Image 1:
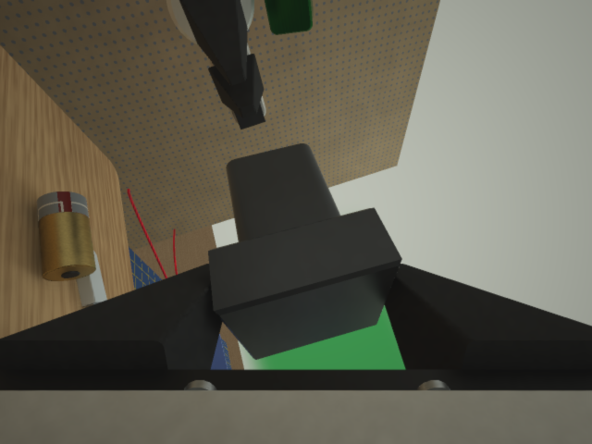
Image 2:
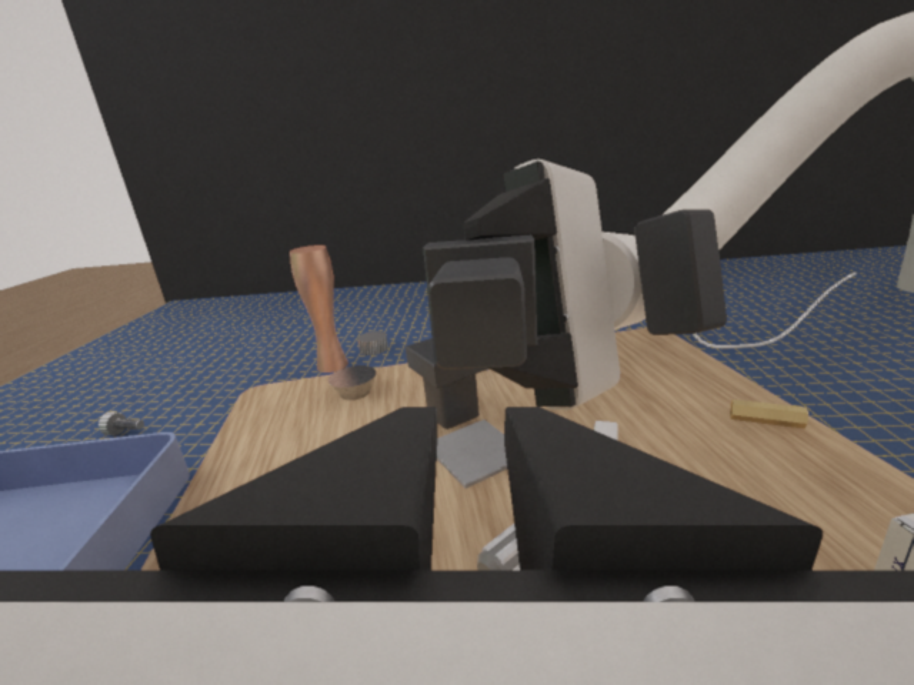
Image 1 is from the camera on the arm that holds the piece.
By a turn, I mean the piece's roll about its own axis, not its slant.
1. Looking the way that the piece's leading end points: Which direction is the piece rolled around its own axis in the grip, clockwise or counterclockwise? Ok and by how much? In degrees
Counterclockwise, 5°

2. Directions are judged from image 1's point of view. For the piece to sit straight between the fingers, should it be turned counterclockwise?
No
